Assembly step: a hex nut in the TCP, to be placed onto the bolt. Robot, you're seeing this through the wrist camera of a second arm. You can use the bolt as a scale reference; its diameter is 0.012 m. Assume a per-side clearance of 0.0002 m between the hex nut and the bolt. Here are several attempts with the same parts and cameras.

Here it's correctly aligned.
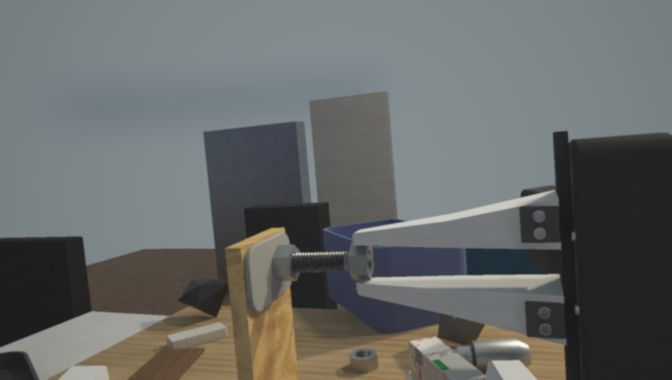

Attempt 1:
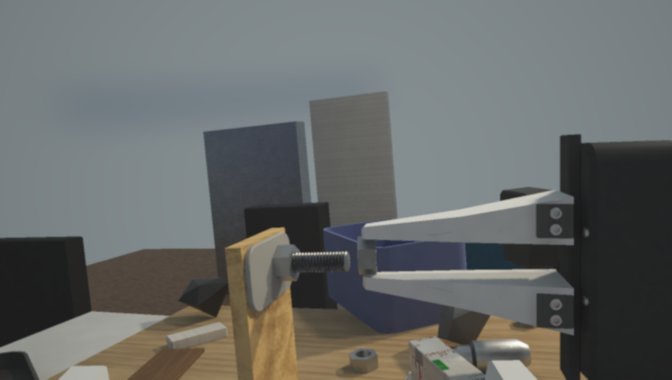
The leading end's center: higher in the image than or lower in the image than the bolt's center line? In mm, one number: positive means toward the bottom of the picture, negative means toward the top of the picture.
-3.2

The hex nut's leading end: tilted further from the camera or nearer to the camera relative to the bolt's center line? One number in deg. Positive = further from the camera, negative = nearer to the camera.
-11

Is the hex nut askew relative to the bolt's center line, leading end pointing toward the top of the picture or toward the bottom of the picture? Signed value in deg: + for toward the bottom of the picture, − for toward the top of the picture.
-1

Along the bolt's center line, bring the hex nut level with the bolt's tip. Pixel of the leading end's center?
[346, 255]

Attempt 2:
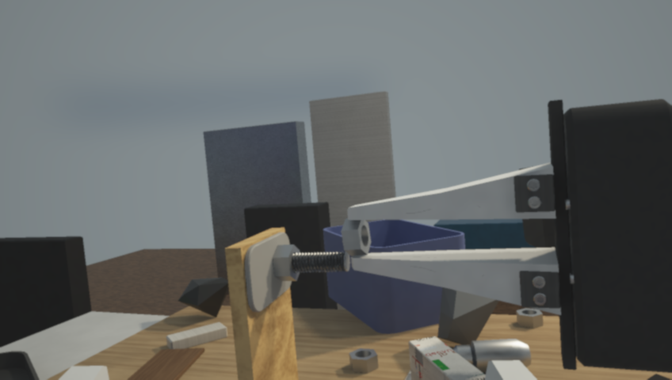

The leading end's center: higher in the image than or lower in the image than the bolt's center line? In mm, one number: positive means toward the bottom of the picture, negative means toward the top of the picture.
-13.9

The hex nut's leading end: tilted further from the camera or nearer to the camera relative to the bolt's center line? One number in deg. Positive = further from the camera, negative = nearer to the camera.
6

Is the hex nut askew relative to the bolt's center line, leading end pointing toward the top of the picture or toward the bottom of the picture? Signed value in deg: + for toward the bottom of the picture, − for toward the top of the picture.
3

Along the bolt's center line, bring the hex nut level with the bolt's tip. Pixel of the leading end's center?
[345, 237]

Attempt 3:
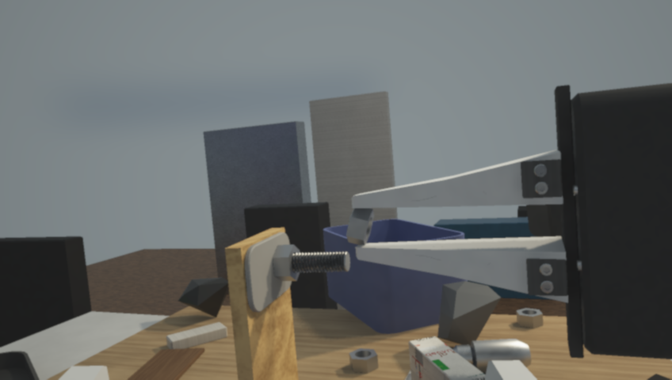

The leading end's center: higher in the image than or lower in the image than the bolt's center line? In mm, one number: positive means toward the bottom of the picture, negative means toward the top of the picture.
-21.7

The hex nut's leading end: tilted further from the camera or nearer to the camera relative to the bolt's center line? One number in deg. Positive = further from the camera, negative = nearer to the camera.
-4

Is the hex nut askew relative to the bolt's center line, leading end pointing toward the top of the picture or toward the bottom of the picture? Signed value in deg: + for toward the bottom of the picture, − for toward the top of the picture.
-16

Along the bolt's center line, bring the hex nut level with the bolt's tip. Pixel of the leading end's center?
[344, 223]

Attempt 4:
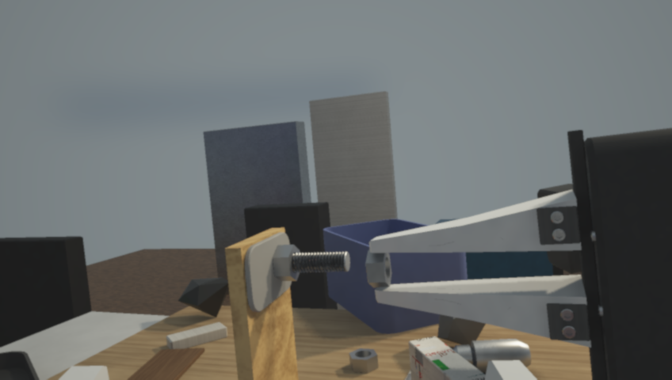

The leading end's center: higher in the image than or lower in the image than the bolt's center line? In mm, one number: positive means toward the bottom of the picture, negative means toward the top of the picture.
4.5

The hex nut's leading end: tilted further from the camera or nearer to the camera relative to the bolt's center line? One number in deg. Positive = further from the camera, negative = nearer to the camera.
2

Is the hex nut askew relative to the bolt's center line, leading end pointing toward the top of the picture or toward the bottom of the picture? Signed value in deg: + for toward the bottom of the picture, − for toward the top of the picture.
2

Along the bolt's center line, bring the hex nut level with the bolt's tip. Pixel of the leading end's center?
[349, 269]

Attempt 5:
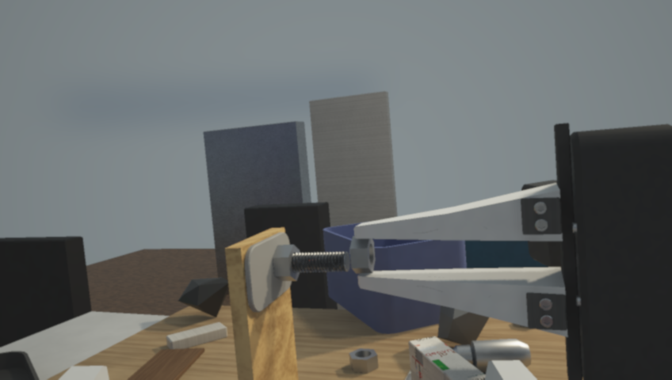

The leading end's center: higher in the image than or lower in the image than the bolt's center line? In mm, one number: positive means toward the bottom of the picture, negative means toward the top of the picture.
-3.8

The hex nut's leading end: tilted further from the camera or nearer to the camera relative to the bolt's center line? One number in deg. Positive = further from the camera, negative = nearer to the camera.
0

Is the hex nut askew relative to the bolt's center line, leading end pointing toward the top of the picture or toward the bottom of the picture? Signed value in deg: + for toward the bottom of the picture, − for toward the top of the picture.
0

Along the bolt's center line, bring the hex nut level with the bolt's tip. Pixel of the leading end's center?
[347, 255]

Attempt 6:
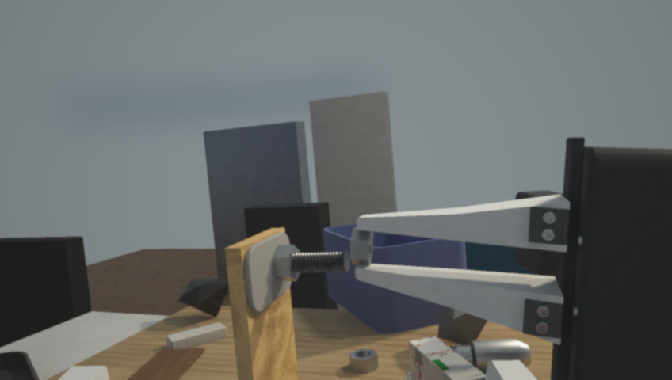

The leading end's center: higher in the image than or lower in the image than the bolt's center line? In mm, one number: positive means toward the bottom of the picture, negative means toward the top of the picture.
-9.0

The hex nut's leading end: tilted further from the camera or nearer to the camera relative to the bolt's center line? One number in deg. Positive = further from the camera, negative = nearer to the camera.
-5

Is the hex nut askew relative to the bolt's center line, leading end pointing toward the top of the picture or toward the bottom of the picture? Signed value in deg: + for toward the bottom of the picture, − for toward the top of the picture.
-5

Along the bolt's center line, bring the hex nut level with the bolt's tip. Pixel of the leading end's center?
[346, 245]

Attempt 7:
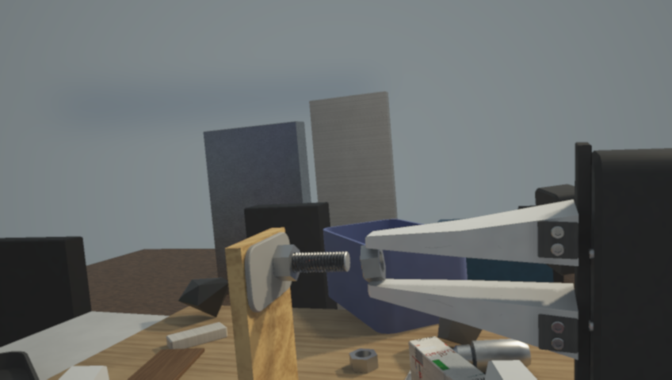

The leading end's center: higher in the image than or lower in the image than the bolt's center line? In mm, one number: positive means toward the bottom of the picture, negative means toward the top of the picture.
1.7

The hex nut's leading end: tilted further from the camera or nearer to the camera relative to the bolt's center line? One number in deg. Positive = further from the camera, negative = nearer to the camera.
-1

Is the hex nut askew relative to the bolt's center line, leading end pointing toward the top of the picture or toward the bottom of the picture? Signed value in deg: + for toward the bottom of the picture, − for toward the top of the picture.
6

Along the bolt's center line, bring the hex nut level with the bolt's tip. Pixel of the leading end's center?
[348, 264]
